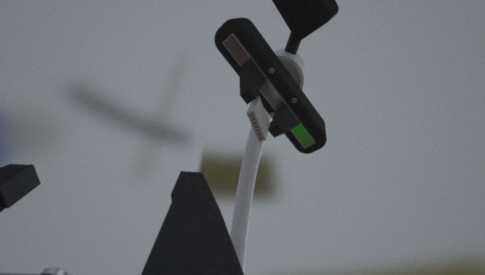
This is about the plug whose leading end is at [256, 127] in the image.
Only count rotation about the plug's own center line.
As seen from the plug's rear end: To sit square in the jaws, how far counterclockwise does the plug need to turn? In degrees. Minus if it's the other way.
-19
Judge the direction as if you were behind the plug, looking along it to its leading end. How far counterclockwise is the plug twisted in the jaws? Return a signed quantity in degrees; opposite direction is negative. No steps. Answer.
19
